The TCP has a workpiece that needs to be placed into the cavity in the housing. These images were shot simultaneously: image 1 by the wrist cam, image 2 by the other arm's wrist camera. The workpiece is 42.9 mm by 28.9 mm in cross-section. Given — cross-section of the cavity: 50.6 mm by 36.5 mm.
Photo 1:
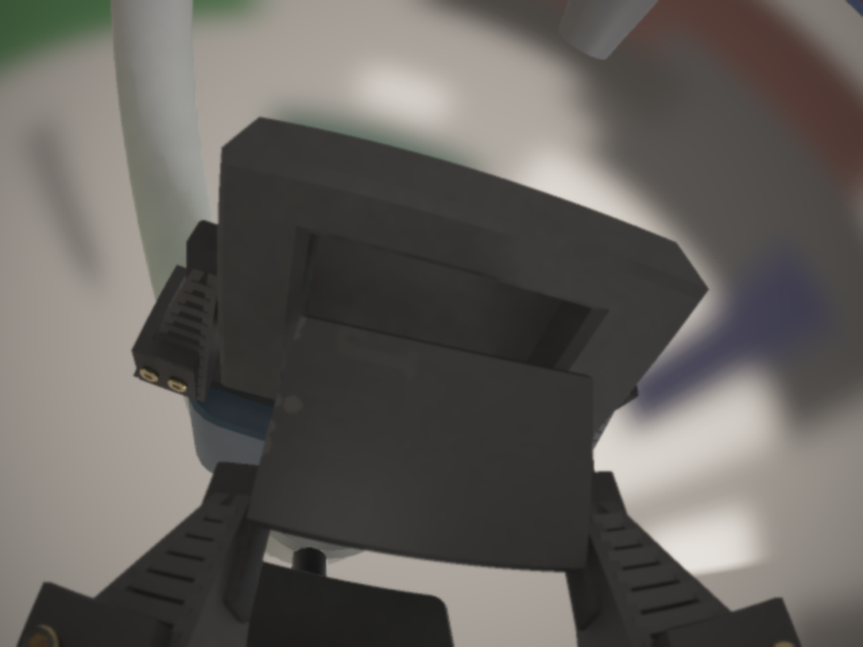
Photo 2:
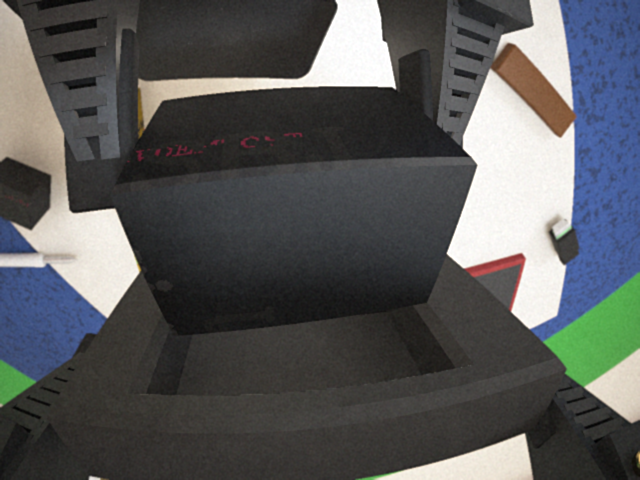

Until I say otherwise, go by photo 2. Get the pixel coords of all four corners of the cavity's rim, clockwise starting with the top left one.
[186, 278], [390, 266], [458, 359], [142, 385]

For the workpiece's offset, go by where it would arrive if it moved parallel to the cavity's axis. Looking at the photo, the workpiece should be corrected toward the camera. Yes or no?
Yes

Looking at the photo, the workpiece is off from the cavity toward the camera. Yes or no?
No

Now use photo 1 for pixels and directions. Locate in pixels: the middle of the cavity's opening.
[429, 354]

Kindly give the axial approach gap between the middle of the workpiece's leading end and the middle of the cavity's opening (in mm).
10 mm

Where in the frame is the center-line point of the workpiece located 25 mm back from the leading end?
[410, 532]

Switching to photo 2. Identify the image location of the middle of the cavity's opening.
[295, 315]

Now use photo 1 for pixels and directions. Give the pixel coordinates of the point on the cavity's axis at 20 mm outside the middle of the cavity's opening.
[424, 444]

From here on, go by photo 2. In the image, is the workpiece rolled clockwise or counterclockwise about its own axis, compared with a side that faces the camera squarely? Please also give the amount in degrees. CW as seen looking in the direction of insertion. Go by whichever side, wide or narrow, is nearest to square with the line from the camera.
counterclockwise, 7°

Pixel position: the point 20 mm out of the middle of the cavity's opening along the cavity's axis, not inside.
[290, 215]

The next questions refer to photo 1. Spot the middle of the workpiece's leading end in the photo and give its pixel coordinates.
[434, 380]

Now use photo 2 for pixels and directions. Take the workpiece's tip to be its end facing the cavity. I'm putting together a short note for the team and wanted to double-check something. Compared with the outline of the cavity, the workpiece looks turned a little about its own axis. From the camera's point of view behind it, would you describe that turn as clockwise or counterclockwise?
Counterclockwise

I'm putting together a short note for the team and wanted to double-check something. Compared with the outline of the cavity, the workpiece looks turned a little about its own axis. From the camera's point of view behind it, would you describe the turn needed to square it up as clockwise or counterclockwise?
Clockwise

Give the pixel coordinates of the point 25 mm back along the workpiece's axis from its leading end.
[290, 140]

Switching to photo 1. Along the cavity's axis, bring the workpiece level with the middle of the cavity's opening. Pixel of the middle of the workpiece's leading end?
[435, 341]

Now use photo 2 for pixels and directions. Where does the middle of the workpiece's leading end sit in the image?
[292, 261]

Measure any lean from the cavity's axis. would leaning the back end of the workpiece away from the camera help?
yes

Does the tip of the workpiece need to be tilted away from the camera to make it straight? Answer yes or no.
no

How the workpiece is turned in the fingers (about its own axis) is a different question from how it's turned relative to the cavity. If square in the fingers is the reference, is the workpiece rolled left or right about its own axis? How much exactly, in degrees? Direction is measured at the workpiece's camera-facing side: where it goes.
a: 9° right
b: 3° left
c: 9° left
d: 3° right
c

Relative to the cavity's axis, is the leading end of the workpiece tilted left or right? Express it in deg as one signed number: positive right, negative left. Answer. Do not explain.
0

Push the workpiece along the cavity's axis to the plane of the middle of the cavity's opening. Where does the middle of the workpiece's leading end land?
[294, 305]

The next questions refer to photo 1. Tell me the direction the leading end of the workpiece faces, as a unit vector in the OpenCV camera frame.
[0.15, -0.87, 0.48]

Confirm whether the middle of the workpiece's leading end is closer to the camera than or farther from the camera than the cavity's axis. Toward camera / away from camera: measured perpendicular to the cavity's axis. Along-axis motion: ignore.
closer
